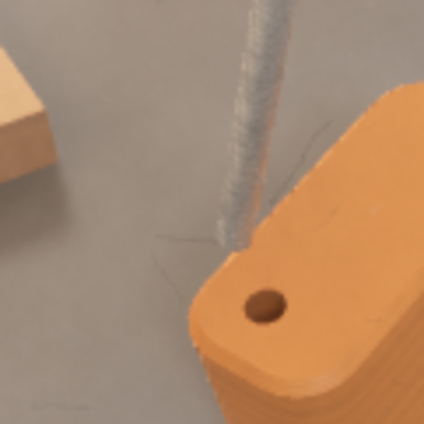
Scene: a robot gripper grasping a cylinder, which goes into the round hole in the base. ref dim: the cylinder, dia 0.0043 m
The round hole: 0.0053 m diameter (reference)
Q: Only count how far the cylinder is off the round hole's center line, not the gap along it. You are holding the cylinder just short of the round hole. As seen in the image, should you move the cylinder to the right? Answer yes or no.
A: Yes
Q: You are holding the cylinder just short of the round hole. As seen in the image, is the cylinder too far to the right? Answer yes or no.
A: No
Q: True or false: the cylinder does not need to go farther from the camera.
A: True
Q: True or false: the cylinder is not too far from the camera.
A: False
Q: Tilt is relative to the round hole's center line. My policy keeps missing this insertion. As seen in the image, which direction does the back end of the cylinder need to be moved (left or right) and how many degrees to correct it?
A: Left, 19 degrees
